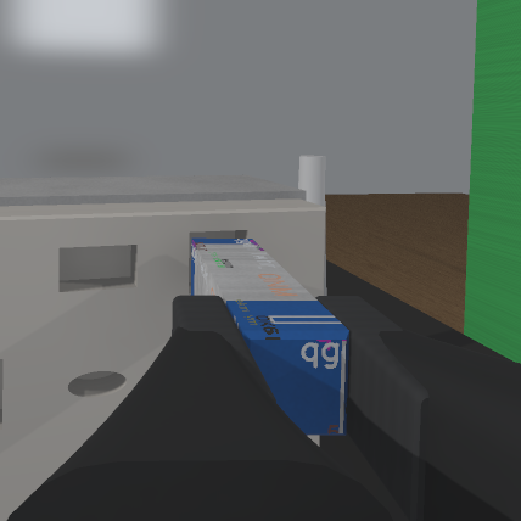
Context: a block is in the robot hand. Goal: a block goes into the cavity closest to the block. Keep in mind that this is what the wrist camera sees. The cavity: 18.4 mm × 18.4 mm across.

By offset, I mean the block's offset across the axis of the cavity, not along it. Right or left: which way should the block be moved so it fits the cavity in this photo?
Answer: right

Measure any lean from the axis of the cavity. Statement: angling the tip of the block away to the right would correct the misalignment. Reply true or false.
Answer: false

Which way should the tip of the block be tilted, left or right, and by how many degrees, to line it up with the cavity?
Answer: Left, 10 degrees
